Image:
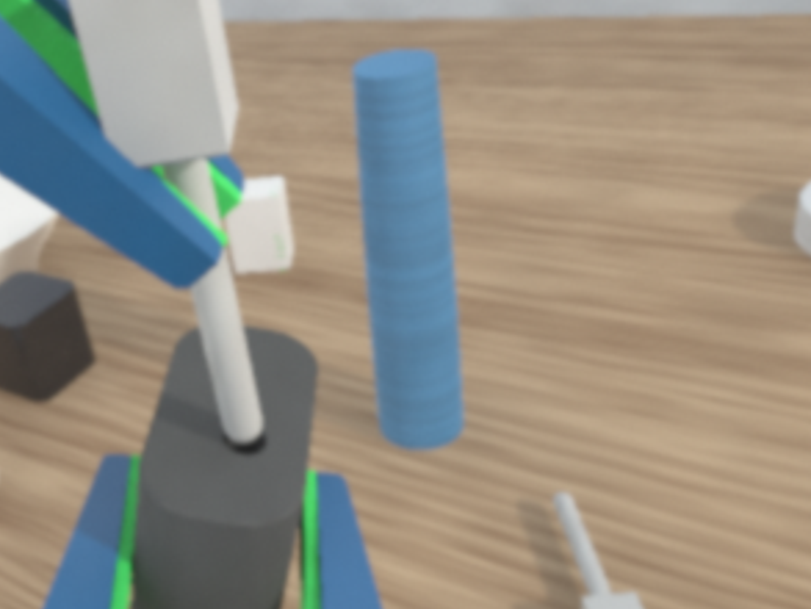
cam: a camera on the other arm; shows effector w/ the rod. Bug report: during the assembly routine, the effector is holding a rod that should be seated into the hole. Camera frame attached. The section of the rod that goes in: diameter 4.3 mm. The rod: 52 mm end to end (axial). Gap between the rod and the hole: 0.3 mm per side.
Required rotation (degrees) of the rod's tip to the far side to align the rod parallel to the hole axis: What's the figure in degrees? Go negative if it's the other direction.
1
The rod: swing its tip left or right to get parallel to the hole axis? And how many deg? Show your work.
Tip at (245, 437)
30 mm back along its center line: (191, 197)
If it were straight, that would be at (280, 198)
The difference has a component of 88.9 px left
At about 10.59 px/mm, that's 88.9 / 10.59 = 8.4 mm
Its tail end leans asin(8.4 / 30) = 16° that way, so its tip points right
Final answer: Left, 16°
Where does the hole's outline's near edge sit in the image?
(242, 453)
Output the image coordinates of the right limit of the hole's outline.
(266, 442)
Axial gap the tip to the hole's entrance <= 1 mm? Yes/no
Yes
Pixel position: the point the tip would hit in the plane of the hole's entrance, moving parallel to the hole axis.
(245, 439)
